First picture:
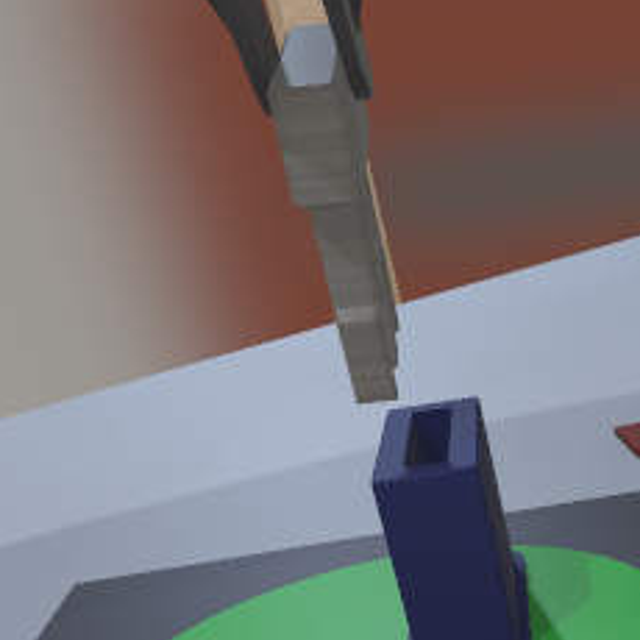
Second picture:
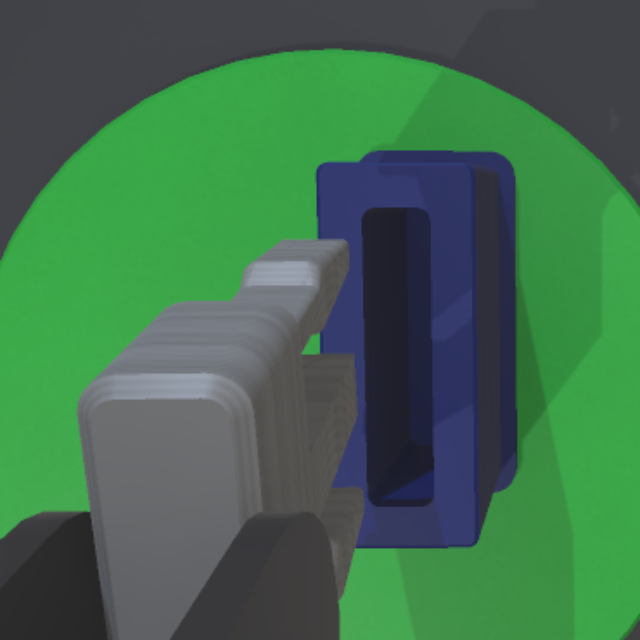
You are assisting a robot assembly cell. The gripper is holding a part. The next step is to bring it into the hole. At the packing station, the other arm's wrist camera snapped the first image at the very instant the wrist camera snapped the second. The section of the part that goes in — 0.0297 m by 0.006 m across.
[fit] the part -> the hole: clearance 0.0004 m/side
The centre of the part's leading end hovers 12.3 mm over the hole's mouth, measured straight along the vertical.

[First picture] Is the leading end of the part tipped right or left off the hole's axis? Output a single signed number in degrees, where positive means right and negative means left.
-1
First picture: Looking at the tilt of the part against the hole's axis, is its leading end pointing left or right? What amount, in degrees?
Left, 1°
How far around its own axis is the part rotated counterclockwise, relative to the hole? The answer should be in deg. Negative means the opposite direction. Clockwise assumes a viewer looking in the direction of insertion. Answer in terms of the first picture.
0
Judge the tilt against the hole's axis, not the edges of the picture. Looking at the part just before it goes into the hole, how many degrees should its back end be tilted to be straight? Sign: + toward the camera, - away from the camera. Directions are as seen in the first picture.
-12°
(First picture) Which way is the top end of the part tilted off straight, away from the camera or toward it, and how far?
Toward the camera, 12 degrees
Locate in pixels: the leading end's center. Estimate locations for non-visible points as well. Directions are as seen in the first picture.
(379, 362)
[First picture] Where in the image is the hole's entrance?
(428, 435)
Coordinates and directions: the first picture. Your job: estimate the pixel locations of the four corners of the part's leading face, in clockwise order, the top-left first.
(362, 328), (399, 325), (397, 400), (356, 404)
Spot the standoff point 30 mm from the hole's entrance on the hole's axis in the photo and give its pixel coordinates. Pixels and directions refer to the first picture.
(382, 237)
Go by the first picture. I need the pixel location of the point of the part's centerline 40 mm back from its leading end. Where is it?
(316, 82)
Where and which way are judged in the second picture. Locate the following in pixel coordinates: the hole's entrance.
(398, 359)
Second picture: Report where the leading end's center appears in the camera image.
(323, 383)
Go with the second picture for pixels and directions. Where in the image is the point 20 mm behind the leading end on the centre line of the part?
(277, 479)
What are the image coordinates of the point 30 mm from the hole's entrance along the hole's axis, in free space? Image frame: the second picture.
(334, 417)
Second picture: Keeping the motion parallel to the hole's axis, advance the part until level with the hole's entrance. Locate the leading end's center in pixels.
(350, 362)
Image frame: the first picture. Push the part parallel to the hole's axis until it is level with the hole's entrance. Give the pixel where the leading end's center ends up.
(398, 440)
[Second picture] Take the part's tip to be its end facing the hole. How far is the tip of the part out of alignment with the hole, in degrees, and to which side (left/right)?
3 degrees, left
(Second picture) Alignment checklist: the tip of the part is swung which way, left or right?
left
